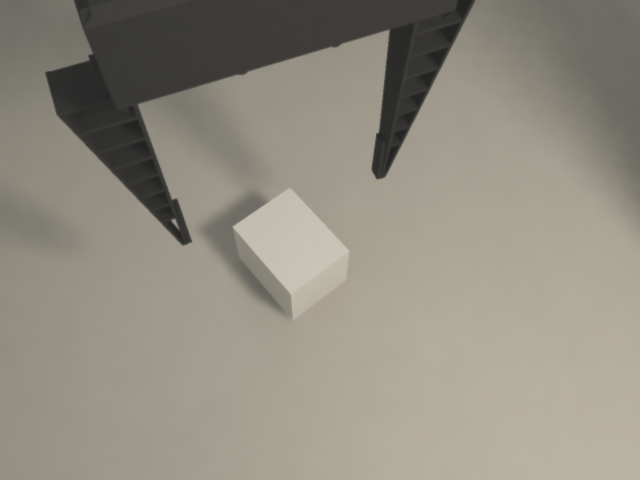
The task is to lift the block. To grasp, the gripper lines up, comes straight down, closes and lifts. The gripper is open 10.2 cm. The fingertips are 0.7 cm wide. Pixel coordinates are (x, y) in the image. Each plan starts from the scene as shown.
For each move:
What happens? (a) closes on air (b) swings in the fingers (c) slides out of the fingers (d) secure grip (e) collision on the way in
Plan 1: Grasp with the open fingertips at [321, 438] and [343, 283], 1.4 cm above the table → e
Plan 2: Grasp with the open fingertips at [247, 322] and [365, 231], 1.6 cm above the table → d
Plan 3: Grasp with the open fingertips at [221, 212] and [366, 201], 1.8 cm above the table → c
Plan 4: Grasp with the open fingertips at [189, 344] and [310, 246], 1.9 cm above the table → e
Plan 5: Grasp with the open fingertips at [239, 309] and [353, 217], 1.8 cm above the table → d
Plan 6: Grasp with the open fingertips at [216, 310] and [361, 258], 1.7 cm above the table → d
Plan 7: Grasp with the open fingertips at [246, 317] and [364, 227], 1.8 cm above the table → d
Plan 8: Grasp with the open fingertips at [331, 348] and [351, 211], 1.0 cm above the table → c
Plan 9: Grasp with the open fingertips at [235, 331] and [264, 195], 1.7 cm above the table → c
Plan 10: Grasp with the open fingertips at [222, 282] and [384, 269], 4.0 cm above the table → c
